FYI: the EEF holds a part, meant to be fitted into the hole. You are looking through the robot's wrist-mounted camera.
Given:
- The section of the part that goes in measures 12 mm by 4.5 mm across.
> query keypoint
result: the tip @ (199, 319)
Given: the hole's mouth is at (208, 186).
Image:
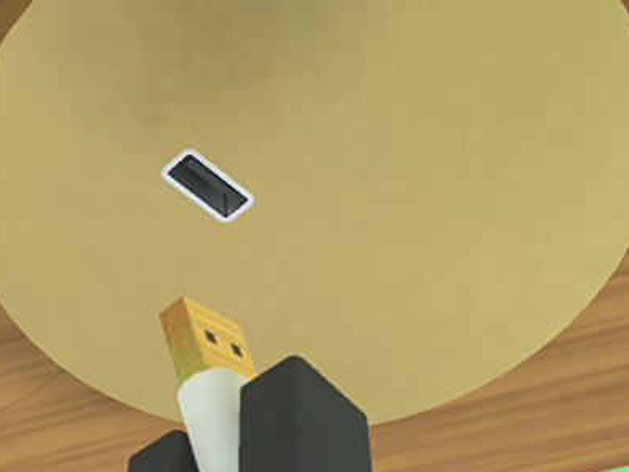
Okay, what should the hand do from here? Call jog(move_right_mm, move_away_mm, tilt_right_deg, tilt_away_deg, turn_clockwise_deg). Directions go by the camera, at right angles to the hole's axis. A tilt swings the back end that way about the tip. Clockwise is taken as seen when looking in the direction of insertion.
jog(1.9, -0.3, -13, -9, -3)

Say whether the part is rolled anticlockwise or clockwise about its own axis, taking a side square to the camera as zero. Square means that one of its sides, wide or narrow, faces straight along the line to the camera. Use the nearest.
anticlockwise

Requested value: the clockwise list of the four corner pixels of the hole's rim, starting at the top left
(165, 173), (189, 152), (249, 199), (226, 218)

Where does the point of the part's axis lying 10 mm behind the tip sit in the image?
(219, 379)

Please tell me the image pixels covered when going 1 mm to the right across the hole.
6.8

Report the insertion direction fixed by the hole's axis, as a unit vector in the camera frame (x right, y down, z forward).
[0.00, -0.70, 0.72]

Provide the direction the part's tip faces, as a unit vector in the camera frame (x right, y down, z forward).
[-0.23, -0.77, 0.59]

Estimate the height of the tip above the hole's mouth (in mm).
28.1 mm

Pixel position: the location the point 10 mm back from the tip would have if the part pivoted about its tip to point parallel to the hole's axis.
(201, 374)

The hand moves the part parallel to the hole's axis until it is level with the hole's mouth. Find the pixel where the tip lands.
(195, 189)

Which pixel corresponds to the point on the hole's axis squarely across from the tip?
(214, 316)

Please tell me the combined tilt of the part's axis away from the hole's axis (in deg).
16°
